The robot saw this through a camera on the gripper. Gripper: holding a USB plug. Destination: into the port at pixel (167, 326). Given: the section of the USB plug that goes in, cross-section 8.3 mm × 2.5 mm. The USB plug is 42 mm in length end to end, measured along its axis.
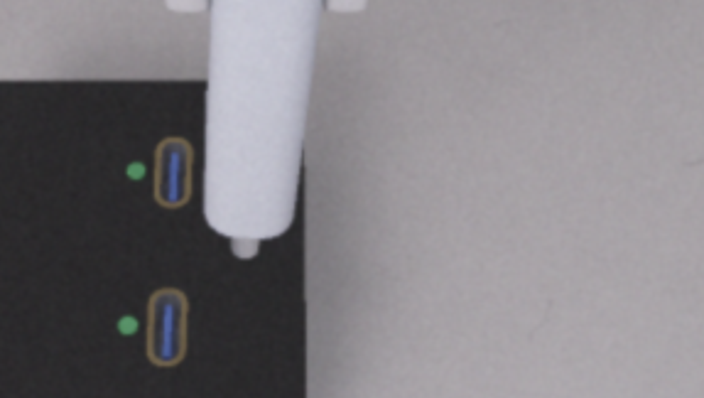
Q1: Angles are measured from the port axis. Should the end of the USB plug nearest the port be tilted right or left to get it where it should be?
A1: right

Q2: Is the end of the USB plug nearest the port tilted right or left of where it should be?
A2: left

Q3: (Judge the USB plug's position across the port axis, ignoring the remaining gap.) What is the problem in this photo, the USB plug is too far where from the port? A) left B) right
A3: B
